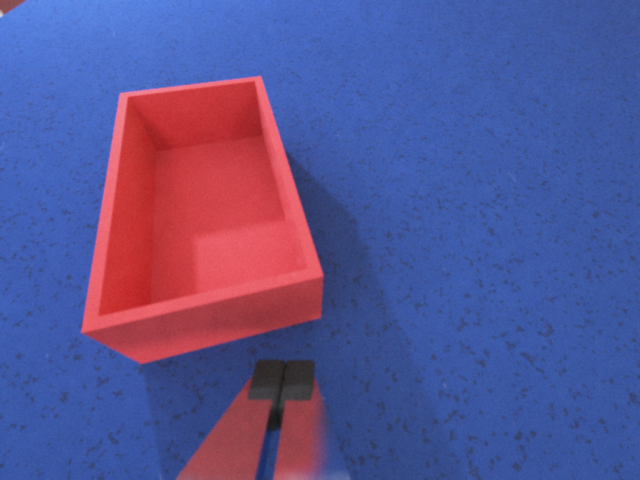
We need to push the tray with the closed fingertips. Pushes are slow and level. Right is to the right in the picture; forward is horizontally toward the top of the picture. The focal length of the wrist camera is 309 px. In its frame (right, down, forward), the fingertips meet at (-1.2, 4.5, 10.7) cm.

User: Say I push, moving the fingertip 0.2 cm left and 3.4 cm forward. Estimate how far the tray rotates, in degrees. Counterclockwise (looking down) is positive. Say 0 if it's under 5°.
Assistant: 6
